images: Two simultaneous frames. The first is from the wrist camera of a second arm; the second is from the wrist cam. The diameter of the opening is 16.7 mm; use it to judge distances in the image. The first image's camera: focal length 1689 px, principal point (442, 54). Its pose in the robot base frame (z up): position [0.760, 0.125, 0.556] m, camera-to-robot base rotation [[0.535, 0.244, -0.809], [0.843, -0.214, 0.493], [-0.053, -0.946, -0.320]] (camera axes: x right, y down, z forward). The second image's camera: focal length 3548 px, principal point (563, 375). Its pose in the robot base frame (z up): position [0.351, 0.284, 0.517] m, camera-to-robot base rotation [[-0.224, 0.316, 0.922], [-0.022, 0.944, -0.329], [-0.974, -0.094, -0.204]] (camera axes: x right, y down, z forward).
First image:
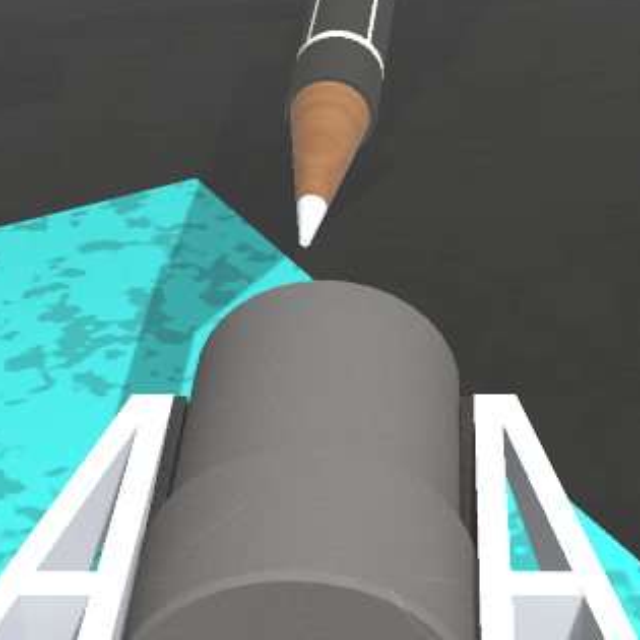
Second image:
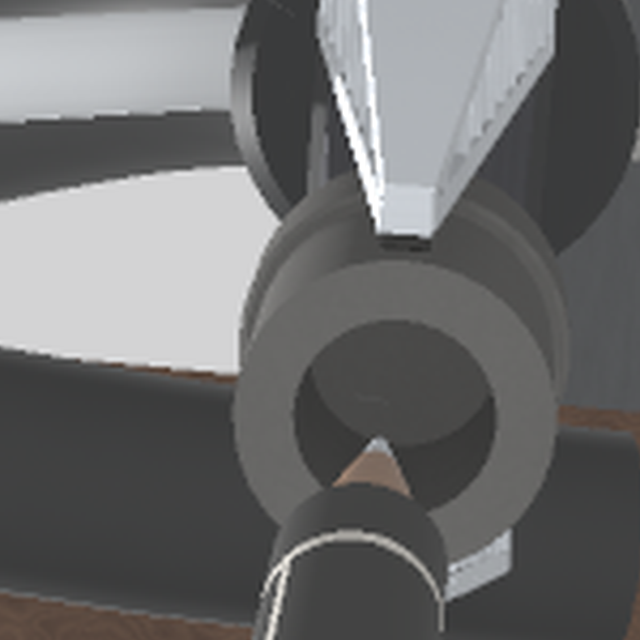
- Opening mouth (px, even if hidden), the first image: (327, 388)
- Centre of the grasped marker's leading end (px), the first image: (304, 242)
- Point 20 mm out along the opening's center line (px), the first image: (338, 271)
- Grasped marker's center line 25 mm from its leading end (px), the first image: (327, 128)
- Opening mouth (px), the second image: (394, 419)
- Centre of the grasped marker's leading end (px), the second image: (380, 445)
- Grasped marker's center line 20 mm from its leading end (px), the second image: (366, 528)
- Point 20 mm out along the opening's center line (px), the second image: (386, 481)
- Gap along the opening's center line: 25 mm
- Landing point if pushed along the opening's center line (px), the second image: (391, 370)
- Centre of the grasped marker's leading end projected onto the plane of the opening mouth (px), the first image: (286, 383)
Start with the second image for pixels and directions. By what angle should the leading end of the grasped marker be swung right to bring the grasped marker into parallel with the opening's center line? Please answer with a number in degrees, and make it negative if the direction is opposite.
-1
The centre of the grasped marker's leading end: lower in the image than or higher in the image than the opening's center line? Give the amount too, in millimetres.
4 mm higher
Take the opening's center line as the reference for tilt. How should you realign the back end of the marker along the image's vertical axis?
Tilt it up
